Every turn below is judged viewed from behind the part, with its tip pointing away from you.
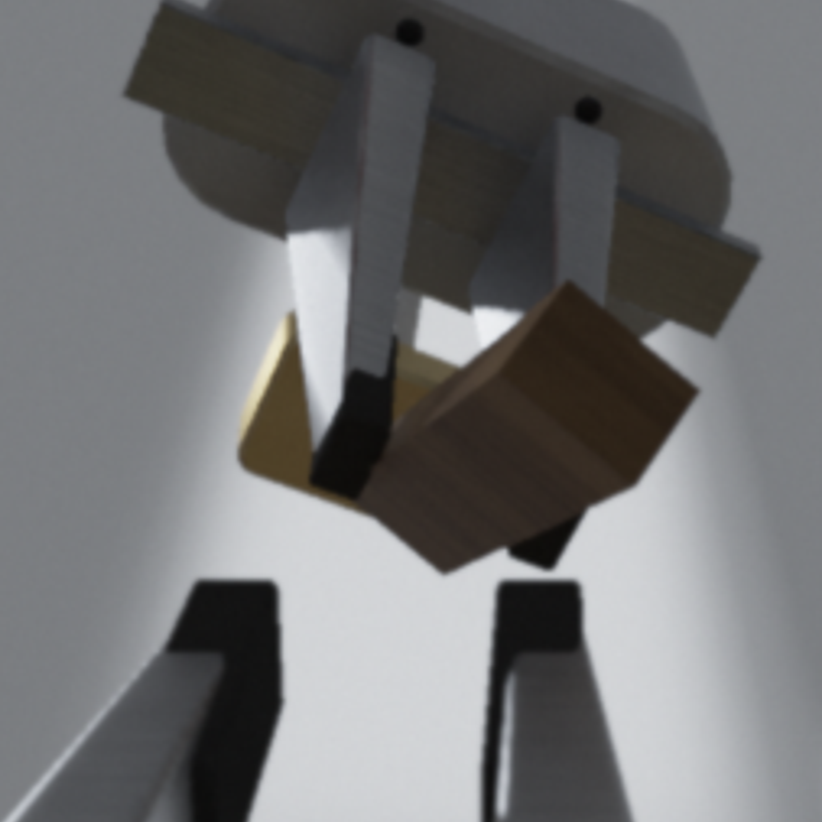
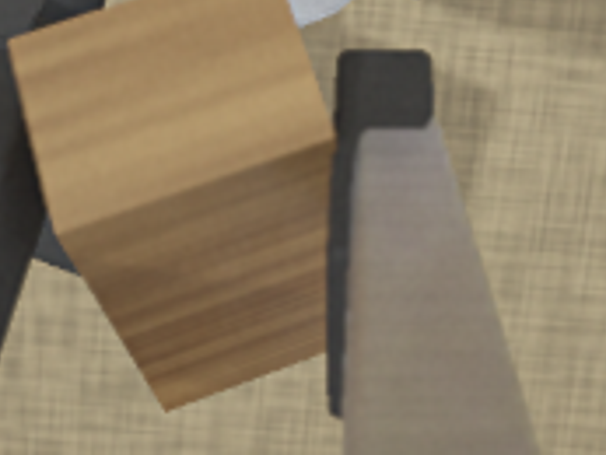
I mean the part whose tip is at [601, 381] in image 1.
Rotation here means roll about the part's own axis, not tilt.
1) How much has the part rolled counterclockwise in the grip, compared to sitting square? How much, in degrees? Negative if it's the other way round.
20
